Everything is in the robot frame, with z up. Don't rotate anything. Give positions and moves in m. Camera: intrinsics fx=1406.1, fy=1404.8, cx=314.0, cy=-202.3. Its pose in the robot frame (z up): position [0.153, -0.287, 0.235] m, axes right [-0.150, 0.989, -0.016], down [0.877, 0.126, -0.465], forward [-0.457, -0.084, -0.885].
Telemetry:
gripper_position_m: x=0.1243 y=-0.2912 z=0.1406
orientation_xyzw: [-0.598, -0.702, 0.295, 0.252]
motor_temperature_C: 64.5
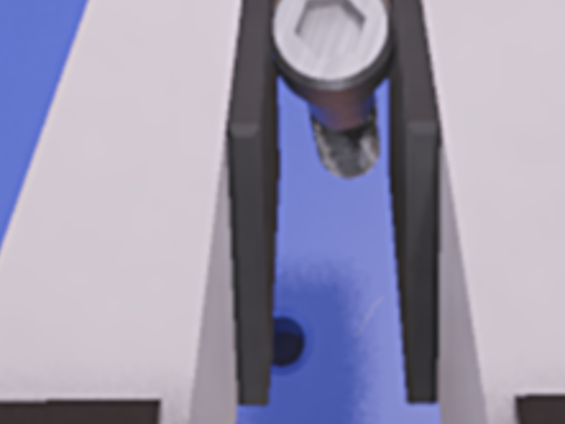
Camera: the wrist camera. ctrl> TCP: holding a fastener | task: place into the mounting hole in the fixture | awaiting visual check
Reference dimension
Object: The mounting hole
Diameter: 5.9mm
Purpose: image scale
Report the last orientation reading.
[-0.598, -0.702, 0.295, 0.252]
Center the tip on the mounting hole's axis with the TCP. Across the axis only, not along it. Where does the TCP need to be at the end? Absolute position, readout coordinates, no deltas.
x=0.1308 y=-0.2982 z=0.1406
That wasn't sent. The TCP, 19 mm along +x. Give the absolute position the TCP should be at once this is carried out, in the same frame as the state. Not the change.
x=0.1433 y=-0.2912 z=0.1406
